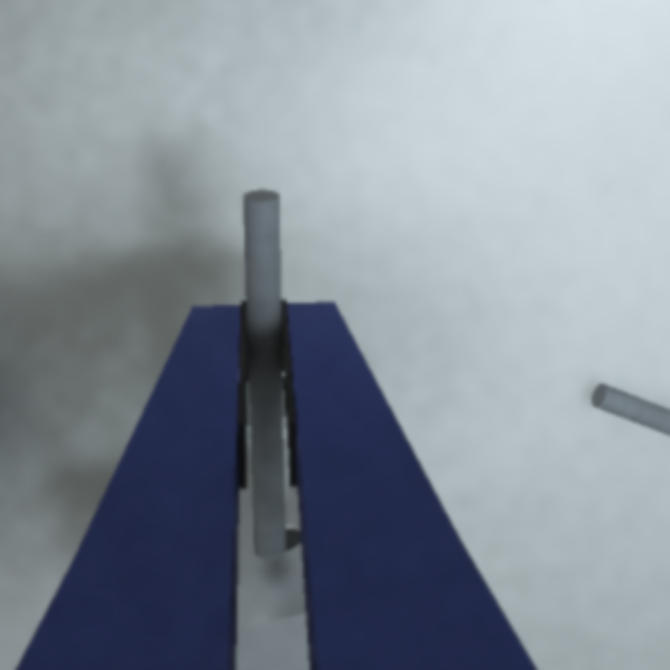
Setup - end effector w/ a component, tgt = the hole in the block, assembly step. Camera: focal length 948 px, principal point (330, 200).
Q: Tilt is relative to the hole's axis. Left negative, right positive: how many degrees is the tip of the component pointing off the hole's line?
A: -13°

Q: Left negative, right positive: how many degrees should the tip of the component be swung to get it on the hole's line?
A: 13°

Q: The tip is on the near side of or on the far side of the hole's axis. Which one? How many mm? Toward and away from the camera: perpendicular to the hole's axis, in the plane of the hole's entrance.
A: 3.7 mm to the near side
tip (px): (269, 549)
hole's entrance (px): (285, 537)
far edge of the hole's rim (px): (281, 527)
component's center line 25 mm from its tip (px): (266, 399)
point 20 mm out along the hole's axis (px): (251, 427)
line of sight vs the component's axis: 50°
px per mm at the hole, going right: 6.7
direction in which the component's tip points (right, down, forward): [0.00, 0.94, 0.33]
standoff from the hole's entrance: 2.0 mm
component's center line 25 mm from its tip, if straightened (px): (224, 405)
